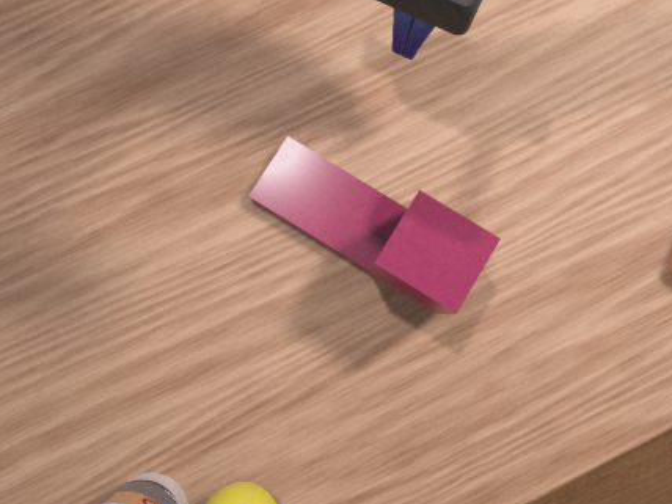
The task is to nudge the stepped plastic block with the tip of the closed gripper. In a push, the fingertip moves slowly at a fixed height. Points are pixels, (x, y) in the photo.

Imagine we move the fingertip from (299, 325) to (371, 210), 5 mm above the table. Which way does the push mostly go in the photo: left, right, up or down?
up

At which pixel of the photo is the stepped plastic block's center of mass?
(405, 245)

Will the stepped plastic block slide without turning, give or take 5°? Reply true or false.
false
